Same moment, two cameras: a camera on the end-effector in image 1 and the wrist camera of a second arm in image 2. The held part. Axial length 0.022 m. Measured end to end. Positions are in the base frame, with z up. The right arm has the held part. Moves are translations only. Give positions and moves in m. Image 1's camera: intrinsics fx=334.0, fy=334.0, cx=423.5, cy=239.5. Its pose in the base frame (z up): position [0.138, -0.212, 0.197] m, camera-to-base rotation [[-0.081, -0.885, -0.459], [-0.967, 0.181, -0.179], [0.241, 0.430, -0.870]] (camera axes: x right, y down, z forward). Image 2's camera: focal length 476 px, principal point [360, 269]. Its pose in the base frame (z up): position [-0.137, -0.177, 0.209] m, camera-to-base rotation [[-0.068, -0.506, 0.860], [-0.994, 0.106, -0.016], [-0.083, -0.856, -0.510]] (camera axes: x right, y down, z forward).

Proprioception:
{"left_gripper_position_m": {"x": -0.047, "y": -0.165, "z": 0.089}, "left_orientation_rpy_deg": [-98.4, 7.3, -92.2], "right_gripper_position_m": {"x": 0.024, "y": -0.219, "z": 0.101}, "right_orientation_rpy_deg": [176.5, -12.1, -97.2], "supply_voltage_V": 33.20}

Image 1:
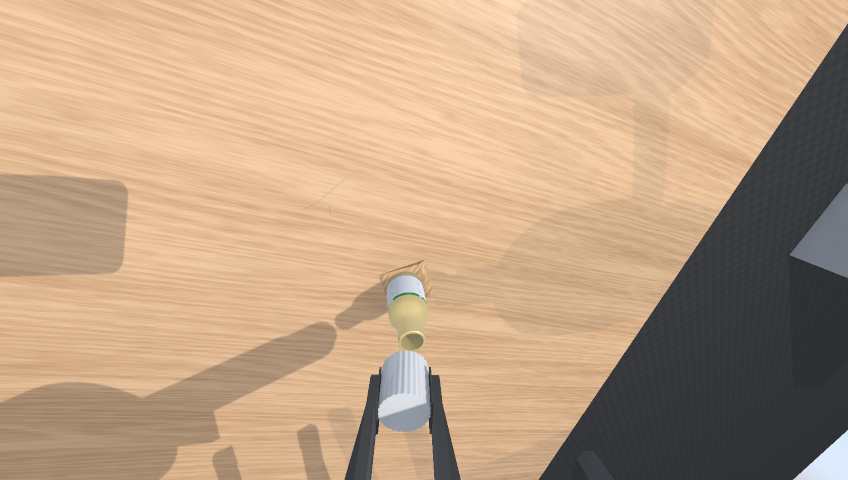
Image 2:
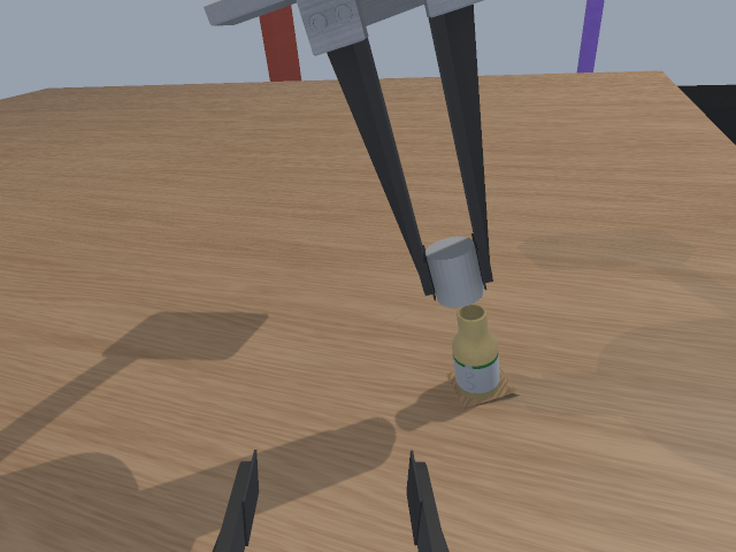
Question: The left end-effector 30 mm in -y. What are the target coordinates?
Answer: {"x": -0.047, "y": -0.195, "z": 0.089}
